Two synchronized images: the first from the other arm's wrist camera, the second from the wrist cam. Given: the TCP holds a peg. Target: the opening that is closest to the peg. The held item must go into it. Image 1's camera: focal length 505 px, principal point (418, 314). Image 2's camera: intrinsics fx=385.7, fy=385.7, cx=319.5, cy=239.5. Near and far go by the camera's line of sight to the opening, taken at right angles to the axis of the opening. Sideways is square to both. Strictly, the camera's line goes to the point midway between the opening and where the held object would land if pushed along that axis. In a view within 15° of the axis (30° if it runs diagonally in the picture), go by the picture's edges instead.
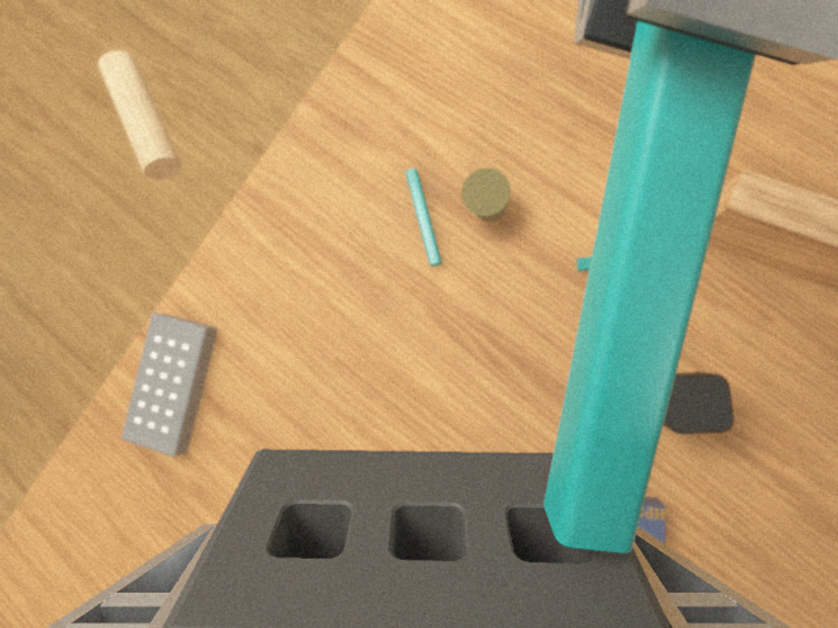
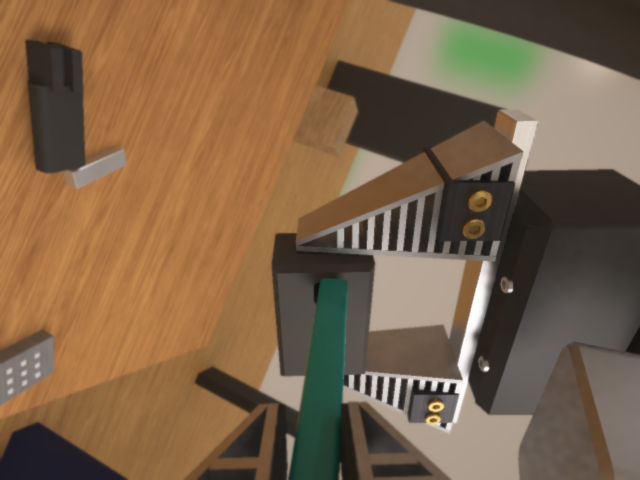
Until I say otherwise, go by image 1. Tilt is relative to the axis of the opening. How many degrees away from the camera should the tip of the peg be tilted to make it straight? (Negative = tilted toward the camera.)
8°
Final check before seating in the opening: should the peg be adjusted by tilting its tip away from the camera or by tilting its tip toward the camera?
It should be adjusted by tilting its tip 8° away from the camera.
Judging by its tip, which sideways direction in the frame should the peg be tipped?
Right
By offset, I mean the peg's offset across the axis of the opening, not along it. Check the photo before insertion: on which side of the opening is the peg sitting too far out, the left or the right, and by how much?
The right, 3.9 mm
